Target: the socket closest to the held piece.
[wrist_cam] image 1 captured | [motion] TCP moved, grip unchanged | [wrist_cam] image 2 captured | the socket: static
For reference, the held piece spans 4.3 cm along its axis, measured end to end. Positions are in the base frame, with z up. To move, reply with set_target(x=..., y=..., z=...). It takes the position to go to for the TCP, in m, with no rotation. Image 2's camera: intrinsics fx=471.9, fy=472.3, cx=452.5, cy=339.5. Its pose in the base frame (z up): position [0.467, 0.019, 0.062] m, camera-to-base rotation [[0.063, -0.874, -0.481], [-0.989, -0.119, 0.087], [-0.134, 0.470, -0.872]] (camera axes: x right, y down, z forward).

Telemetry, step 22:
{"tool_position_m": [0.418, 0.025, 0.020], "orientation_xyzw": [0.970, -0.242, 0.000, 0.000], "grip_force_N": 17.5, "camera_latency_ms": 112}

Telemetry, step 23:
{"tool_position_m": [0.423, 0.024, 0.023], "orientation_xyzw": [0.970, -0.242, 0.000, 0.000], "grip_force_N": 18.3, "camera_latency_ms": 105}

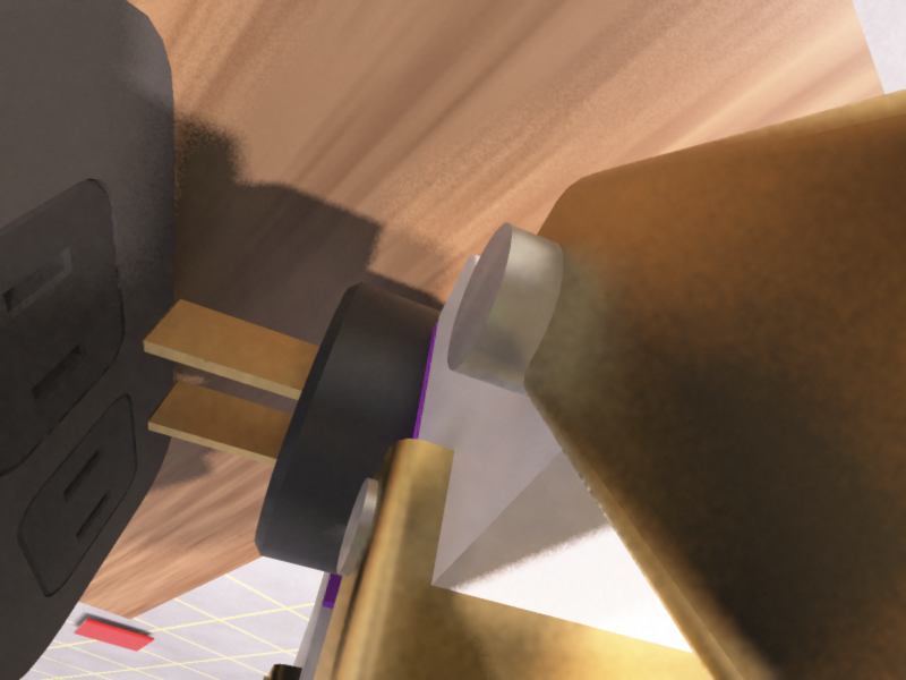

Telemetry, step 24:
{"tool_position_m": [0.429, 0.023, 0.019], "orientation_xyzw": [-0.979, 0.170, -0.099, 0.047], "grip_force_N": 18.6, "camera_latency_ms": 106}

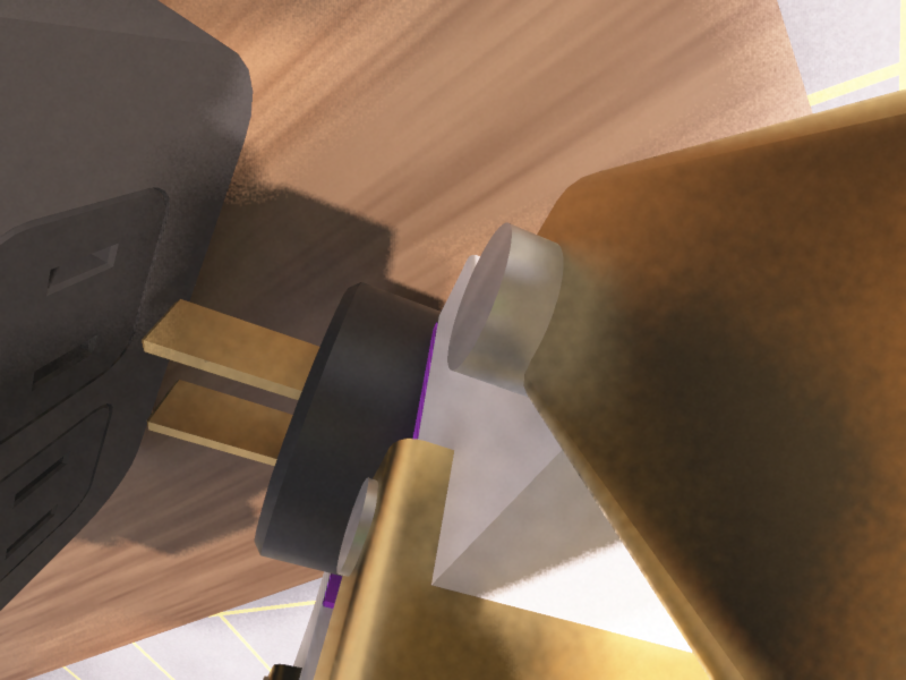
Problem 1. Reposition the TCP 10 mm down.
set_target(x=0.429, y=0.023, z=0.009)
